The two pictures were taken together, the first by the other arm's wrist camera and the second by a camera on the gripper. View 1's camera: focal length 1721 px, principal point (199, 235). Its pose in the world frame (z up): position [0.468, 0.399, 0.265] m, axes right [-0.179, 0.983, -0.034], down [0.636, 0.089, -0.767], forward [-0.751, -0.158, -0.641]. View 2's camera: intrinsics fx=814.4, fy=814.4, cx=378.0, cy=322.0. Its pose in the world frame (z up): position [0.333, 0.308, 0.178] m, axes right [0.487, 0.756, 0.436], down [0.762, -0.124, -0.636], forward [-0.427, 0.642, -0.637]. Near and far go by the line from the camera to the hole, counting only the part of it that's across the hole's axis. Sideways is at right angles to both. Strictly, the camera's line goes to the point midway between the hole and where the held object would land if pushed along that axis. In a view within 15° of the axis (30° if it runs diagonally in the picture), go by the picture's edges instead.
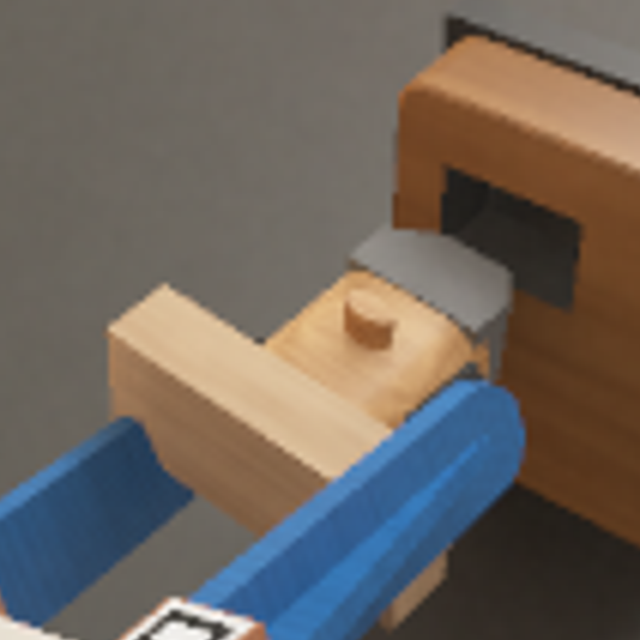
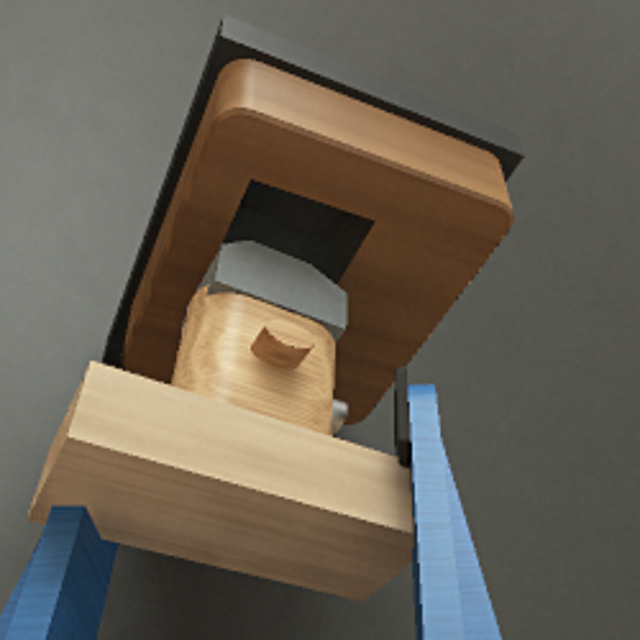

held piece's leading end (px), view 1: (474, 273)
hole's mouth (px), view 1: (507, 238)
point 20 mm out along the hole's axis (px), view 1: (442, 302)
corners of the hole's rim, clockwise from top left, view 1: (444, 163), (583, 223), (570, 314), (437, 253)
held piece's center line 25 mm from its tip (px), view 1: (384, 353)
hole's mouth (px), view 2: (296, 236)
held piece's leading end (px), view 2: (270, 267)
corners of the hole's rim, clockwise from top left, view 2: (250, 178), (375, 221), (336, 286), (218, 251)
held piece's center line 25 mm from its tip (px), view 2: (258, 360)
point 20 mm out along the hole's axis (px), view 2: (295, 305)
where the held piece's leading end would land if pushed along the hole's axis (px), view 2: (270, 252)
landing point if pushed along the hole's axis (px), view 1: (488, 259)
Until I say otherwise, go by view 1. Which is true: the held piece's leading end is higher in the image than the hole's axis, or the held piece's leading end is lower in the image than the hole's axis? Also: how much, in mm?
0.2 mm lower
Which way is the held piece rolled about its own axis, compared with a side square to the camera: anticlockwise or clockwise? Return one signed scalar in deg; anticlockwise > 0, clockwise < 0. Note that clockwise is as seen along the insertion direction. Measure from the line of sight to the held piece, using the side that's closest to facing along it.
27.4
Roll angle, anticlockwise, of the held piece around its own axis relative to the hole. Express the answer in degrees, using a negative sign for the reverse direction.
-3.4
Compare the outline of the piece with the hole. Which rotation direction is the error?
Clockwise
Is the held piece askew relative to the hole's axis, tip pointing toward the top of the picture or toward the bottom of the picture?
down
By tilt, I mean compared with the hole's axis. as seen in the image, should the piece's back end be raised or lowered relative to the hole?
it should be lowered.
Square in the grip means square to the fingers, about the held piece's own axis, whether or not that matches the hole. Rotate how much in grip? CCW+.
+29.4°
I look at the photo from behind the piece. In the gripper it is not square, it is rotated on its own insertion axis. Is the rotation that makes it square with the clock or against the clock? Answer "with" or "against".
against
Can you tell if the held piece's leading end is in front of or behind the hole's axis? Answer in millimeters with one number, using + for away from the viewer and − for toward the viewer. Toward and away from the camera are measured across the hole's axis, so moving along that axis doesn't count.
7.0
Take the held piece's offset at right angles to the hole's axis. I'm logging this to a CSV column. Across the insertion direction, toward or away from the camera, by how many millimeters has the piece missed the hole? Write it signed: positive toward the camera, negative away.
-7.0
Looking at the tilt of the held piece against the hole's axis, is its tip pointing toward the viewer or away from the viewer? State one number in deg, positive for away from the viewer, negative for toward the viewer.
-2.7
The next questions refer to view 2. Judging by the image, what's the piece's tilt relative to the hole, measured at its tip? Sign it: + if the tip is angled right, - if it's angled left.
3.4°
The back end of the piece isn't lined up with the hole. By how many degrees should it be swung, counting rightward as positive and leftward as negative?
+3.4°
